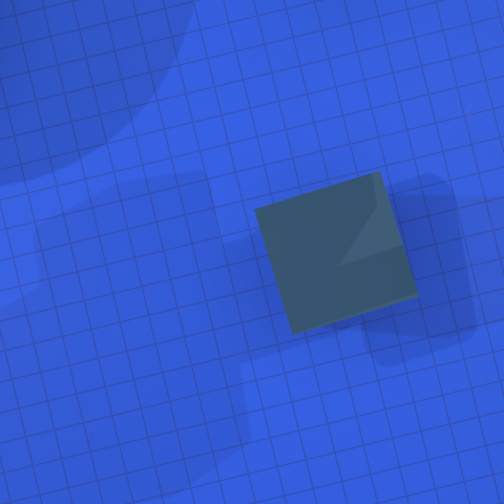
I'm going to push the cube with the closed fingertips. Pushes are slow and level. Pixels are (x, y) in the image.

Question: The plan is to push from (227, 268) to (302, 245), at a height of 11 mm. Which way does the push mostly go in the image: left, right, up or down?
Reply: right

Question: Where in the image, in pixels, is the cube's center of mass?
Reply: (333, 256)

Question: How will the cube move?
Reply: It slides, and turns clockwise by about 10° (seen from above).
